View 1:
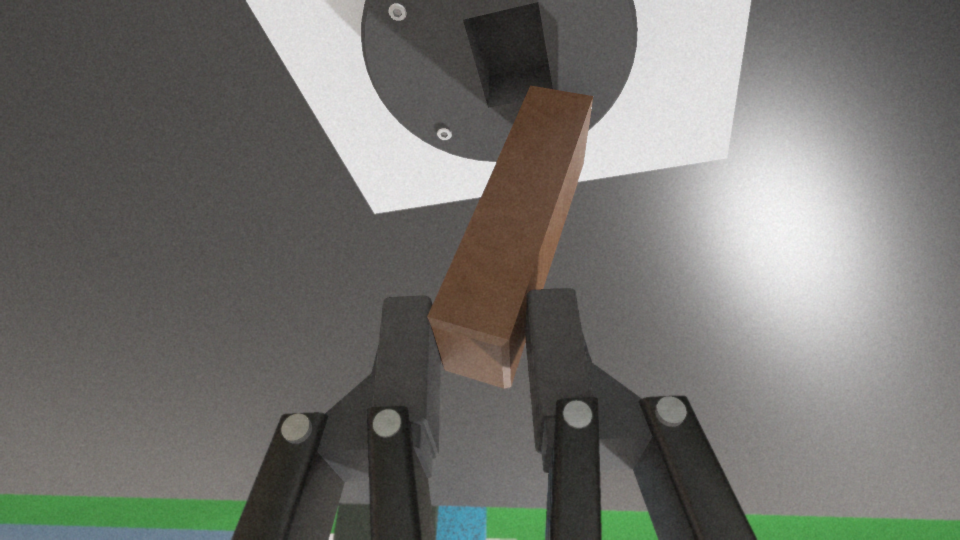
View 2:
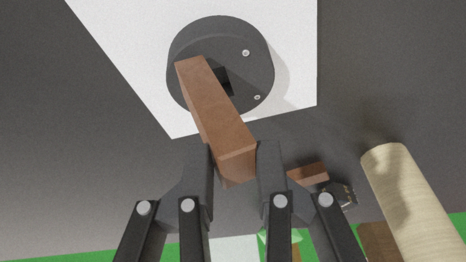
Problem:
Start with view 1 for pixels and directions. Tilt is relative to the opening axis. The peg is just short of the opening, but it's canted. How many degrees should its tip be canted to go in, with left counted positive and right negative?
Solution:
+18°
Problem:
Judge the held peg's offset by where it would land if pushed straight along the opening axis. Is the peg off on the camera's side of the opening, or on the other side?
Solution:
the other side
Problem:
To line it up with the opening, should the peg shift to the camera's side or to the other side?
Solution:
the camera's side
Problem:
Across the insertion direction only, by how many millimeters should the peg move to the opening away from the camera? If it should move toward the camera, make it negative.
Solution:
-16 mm
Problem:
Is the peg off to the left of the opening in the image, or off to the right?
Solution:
It's off to the right.
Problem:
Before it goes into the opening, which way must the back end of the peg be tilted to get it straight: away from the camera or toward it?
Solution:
The back end must be tilted 2° toward the camera.
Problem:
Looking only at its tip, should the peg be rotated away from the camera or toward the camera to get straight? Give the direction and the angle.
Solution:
Away from the camera, 2°
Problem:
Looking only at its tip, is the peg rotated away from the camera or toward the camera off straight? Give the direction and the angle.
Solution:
Toward the camera, 2°
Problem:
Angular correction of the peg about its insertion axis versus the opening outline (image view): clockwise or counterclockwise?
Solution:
counterclockwise
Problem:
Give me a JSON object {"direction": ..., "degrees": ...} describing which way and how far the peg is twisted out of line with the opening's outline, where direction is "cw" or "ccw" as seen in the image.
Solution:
{"direction": "cw", "degrees": 11}
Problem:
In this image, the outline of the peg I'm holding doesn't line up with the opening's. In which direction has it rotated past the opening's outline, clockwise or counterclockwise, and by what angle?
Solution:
Clockwise, 11°.
